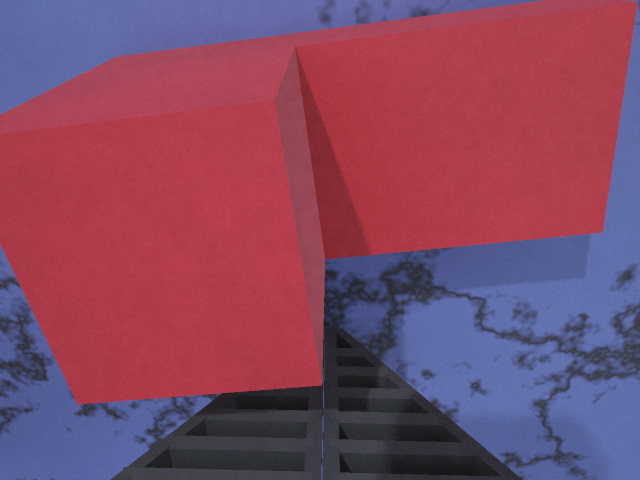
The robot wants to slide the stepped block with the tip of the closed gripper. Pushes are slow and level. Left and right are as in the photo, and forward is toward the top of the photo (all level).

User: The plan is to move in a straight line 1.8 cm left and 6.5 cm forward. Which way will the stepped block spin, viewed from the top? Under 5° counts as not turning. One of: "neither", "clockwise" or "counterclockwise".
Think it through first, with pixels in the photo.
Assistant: The push goes from (324, 348) to (236, 93).
In the photo, it goes mostly up.
The center of mass is at (290, 173). Projected to the push's height, it's at (295, 145).
The push's line passes left of the center of mass.
Pushing up, left of the center of mass, turns it clockwise.
Answer: clockwise
